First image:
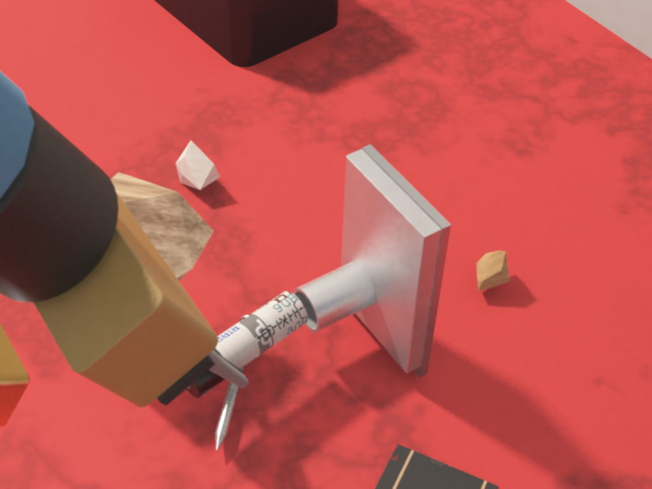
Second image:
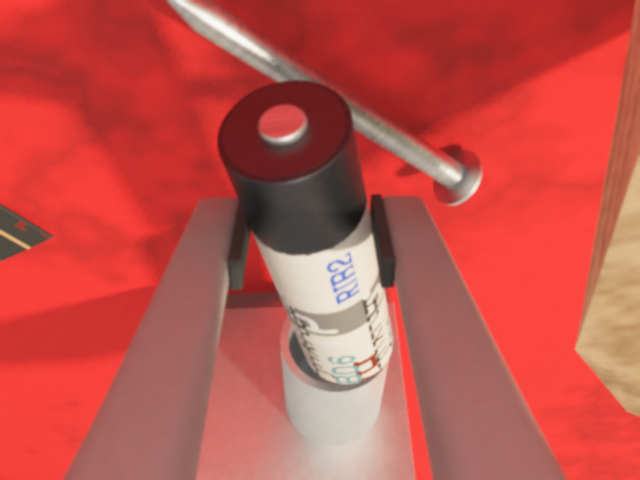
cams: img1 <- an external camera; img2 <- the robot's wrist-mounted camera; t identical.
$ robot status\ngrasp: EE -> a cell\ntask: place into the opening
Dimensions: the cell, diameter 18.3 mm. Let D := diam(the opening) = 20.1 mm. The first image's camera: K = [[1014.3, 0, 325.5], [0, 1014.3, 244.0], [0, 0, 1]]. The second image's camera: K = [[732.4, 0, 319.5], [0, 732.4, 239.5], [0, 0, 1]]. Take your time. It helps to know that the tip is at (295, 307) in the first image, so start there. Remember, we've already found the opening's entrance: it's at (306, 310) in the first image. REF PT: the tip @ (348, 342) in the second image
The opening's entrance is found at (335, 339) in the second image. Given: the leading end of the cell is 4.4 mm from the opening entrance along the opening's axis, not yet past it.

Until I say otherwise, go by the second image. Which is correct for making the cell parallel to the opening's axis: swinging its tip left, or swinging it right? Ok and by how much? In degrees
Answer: Left, 10°
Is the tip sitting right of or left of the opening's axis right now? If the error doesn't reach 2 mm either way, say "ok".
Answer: Right
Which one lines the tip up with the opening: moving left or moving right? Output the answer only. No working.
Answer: Left
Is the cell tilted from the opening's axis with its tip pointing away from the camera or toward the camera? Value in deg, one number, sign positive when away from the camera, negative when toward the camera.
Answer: 1
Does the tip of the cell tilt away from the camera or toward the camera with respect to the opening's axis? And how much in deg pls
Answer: Away, 1°
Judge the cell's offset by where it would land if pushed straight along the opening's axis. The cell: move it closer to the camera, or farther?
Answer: Farther
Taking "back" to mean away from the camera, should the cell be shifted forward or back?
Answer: back
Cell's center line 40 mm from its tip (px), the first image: (230, 351)
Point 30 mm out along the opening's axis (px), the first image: (252, 336)
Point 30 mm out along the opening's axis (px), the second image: (339, 263)
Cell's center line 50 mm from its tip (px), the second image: (304, 196)
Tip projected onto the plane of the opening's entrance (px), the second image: (347, 352)
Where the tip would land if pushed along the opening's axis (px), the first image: (303, 303)
